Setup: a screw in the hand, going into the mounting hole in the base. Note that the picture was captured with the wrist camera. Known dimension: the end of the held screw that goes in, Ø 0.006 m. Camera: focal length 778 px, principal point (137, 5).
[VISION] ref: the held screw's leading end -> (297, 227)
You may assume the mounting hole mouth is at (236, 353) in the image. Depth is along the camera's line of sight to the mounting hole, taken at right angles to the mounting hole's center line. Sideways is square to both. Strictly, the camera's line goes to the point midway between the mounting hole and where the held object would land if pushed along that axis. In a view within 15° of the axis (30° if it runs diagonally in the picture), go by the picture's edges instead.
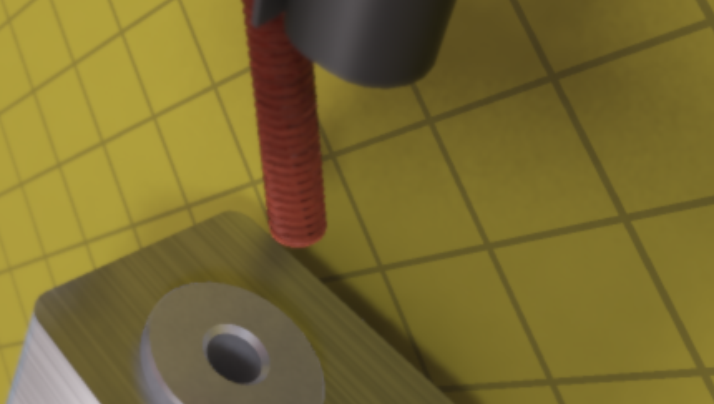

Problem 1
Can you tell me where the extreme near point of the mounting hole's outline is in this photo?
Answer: (226, 373)
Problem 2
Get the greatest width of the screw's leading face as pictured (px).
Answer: 57 px
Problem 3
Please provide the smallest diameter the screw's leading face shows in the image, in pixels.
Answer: 40 px
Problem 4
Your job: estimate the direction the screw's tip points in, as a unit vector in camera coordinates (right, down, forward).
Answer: [0.17, 0.88, 0.45]
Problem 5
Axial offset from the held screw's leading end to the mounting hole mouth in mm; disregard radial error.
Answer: 16.8 mm
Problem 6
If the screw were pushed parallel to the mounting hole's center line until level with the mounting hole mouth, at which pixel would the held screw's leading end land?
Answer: (245, 338)
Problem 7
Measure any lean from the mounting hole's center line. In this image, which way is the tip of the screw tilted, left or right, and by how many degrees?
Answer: Right, 22 degrees
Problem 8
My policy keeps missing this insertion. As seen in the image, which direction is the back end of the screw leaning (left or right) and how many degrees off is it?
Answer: Left, 22 degrees
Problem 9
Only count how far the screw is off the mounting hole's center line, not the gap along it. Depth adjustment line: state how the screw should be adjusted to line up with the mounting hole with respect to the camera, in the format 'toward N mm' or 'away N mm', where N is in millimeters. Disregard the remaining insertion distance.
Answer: toward 2.6 mm
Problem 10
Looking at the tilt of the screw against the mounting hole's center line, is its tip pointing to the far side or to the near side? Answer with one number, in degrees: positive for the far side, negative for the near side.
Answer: 12
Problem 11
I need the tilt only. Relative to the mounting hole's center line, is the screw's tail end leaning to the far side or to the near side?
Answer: near side
